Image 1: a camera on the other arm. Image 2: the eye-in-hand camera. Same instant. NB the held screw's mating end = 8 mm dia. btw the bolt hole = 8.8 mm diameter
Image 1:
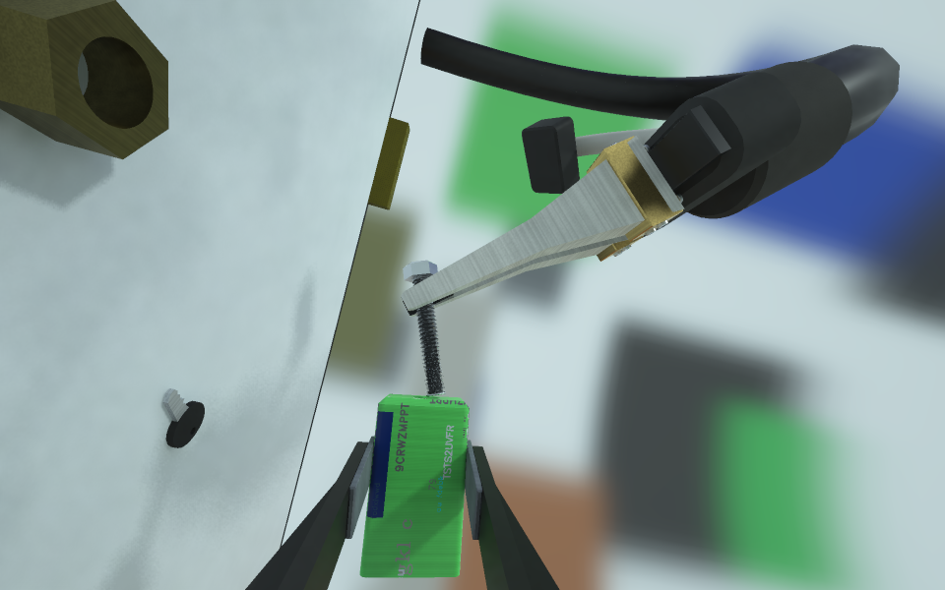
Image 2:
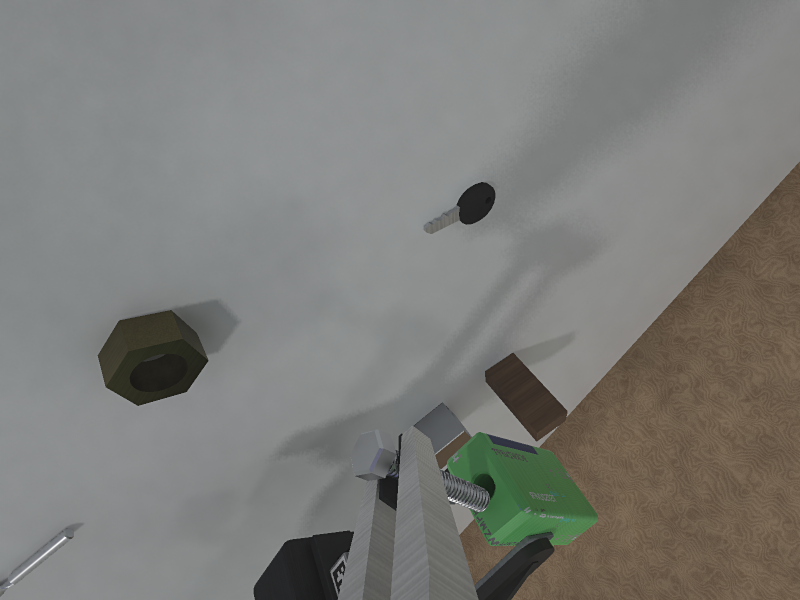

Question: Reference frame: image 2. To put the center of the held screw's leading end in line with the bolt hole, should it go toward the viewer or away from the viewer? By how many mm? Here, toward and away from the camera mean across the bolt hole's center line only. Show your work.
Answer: Image 2: leading end at (481, 500), bolt hole at (482, 486)
Image 1: leading end at (436, 395), bolt hole at (426, 397)
Let g be the gap along the axis, d the offset away from image 2's camera, and s the offset downward in image 2
s ≈ 4.4 mm
In image 2 it looks 0.2 mm out along the axis: 0.54 g + 0.84 d - 0.02 s = 0.2
In image 1 it looks 1.1 mm out along the axis: 1.0 g - 0.07 d - 0.05 s = 1.1
Solving: g = 1.3 mm, d = -0.5 mm
Answer: away, 0.5 mm

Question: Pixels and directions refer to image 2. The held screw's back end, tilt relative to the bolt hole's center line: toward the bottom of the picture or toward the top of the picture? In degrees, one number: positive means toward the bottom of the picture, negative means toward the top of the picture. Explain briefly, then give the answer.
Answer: Leading end at (481, 500)
50 mm back along its center line: (373, 455)
If it were straight, that would be at (380, 490)
The difference has a component of 34.1 px toward the top of the picture
At about 3.78 px/mm, that's 34.1 / 3.78 = 9.0 mm
Its back end leans asin(9.0 / 50) = 10° that way, so its leading end points toward the bottom of the picture
Answer: -10

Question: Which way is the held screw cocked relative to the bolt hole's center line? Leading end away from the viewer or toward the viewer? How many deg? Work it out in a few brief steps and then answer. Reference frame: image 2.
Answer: If it were straight, the held screw would be seen about 33° from end-on
It's seen about 40° from end-on
Its back end leans 40 - 33 = 7° away from the viewer, so its leading end points toward the viewer
Answer: toward, 7°
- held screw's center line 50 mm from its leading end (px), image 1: (420, 273)
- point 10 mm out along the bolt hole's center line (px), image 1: (428, 371)
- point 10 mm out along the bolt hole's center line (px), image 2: (466, 484)
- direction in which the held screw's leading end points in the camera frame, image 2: [0.70, 0.47, 0.53]
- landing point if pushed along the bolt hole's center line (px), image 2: (483, 500)
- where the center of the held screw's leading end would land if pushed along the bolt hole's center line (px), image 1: (435, 398)
